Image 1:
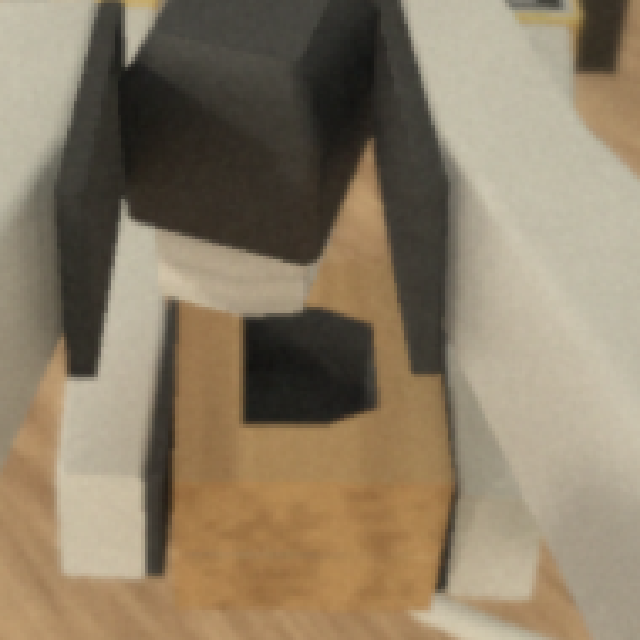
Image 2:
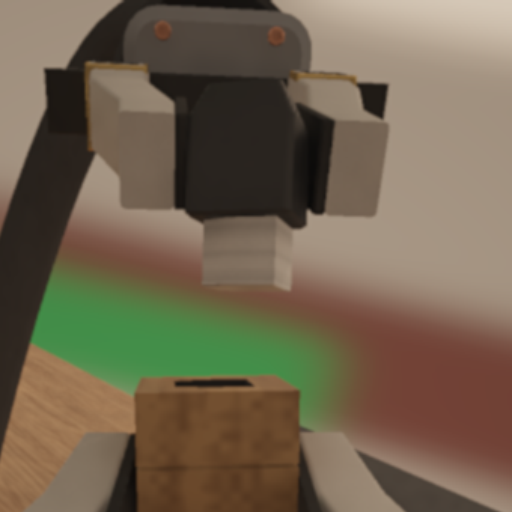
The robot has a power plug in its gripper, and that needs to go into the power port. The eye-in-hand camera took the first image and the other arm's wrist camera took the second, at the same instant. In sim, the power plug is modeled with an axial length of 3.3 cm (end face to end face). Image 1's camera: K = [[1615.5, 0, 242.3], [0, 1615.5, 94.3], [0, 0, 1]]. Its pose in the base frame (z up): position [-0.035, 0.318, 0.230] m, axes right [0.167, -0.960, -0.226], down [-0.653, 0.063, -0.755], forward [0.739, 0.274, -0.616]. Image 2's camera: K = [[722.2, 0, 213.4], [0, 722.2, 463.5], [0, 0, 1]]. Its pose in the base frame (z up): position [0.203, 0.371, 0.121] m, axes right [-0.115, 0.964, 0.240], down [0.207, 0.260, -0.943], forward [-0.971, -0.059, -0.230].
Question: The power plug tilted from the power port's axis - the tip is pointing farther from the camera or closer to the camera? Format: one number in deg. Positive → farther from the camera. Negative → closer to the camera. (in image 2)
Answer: -2
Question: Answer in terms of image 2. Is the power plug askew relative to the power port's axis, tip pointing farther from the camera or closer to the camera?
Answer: closer
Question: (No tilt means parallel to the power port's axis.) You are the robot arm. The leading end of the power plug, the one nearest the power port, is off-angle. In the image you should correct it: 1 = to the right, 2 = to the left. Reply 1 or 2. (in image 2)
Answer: 1
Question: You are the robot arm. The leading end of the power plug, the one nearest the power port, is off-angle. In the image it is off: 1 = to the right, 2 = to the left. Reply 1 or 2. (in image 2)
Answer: 2
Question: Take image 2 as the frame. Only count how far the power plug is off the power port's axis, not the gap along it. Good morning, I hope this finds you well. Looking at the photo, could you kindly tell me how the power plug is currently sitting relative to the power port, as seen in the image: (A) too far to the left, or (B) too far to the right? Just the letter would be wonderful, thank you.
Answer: B
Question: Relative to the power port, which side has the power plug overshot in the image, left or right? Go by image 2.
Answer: Right
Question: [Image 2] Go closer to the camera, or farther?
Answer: Closer.
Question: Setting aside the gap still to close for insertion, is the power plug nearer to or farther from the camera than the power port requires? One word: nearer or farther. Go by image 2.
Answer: farther
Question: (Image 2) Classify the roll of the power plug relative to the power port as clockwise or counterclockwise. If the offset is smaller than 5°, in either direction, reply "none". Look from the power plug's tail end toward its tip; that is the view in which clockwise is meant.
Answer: clockwise
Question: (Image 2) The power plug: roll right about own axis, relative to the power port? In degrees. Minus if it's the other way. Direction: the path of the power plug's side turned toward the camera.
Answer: -20
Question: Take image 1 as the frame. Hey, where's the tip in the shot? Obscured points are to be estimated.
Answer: (252, 254)
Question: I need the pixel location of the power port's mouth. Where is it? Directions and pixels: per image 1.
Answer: (308, 363)
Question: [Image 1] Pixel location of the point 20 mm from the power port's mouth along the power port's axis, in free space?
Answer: (319, 230)
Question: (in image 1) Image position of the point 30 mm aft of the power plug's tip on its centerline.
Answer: (250, 20)
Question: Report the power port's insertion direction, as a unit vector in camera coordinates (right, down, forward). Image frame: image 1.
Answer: [-0.02, 0.75, 0.66]
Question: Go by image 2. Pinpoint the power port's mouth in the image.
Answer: (212, 383)
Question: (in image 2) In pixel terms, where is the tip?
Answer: (246, 288)
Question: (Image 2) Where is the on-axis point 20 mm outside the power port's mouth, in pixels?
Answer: (211, 270)
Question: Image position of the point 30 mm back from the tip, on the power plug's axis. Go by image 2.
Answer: (251, 109)
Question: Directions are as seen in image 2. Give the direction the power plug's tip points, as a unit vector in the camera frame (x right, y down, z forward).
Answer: [-0.02, 0.99, 0.17]
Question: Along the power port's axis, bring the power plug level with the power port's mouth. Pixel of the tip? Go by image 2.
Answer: (246, 382)
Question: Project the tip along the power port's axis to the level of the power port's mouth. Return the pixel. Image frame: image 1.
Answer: (248, 365)
